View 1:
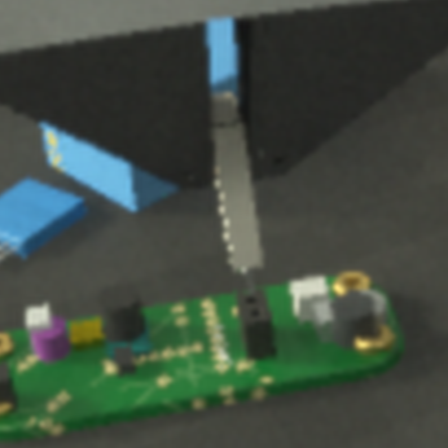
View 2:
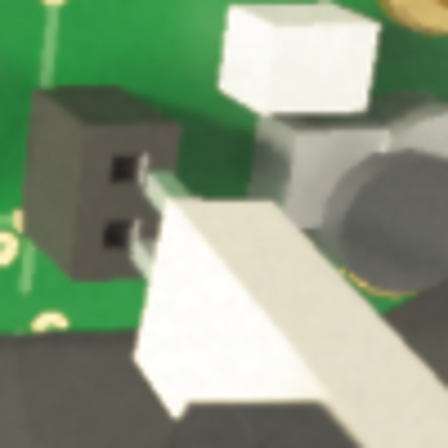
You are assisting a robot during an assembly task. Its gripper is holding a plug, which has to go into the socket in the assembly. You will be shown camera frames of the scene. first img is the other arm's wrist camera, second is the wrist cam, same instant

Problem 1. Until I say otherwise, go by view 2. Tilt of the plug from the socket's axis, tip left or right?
right

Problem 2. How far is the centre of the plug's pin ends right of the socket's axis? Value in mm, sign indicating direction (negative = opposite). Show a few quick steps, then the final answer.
Tip at (151, 216), socket at (124, 203)
Gap along the axis ≈ 3.8 mm
Pushed straight in, it lands at (121, 192)
Its miss has a component of 4.4 px left
Scale that way ≈ 19.75 px/mm
Offset = 4.4 / 19.75 = 0.2 mm
Answer: -0.2

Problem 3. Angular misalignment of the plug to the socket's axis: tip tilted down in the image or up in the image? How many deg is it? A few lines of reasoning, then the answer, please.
Tip at (151, 216)
10 mm back along its center line: (225, 310)
If it were straight, that would be at (240, 286)
The difference has a component of 24.5 px down in the image
At about 21.6 px/mm, that's 24.5 / 21.6 = 1.1 mm
Its back end leans asin(1.1 / 10) = 6° that way, so its tip points up in the image
Answer: 6 degrees up

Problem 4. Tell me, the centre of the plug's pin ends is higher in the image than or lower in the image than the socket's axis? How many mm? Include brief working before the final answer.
Tip at (151, 216), socket at (124, 203)
Gap along the axis ≈ 3.8 mm
Pushed straight in, it lands at (121, 192)
Its miss has a component of 11.4 px up in the image
Scale that way ≈ 19.09 px/mm
Offset = 11.4 / 19.09 = 0.6 mm
Answer: 0.6 mm higher
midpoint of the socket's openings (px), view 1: (253, 305)
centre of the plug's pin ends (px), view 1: (249, 284)
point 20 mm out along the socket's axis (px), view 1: (242, 199)
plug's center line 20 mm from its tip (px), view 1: (234, 185)
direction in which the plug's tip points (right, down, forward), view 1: [0.05, 0.69, 0.72]
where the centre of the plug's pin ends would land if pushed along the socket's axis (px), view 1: (251, 303)

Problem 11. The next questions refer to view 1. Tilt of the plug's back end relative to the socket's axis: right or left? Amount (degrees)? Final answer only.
2 degrees left

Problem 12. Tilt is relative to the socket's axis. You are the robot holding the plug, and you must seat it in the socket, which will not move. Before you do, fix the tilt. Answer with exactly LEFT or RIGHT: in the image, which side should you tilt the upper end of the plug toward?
RIGHT
